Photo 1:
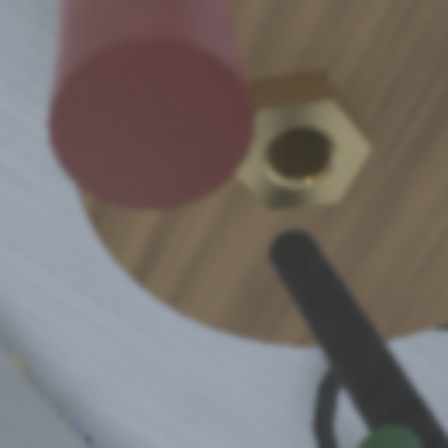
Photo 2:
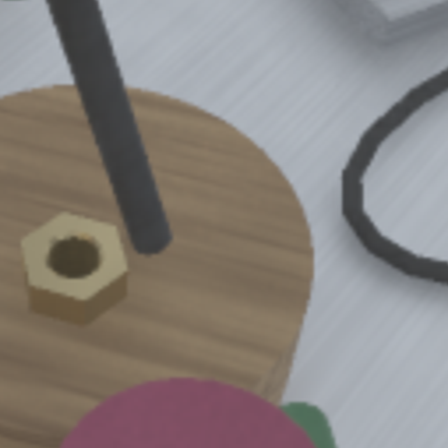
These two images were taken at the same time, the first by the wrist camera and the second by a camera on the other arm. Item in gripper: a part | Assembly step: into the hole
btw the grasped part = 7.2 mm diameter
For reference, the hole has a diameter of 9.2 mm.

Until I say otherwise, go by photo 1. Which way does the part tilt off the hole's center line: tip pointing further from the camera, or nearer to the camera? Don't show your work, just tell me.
further
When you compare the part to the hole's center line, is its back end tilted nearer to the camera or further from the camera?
nearer
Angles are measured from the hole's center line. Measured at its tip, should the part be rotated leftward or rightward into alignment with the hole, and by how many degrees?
Rightward, 11°
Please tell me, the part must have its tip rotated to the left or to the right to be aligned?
To the right.
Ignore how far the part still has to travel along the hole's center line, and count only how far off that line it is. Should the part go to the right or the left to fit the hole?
It should go to the right.
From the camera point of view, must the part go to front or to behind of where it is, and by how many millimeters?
To front, 13.0 mm
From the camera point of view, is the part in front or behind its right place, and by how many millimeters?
Behind, 13.0 mm
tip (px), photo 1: (292, 252)
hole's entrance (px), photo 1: (300, 157)
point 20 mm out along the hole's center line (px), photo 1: (320, 250)
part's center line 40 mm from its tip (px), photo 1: (383, 394)
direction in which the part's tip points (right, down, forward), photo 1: [-0.14, -0.40, 0.91]
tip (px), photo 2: (151, 239)
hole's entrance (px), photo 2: (73, 254)
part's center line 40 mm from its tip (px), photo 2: (90, 57)
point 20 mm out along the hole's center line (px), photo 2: (74, 179)
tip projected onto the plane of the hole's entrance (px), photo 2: (150, 254)
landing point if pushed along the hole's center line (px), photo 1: (289, 233)
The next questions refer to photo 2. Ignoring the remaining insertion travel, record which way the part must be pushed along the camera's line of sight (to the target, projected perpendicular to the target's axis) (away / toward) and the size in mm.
Toward, 0.8 mm
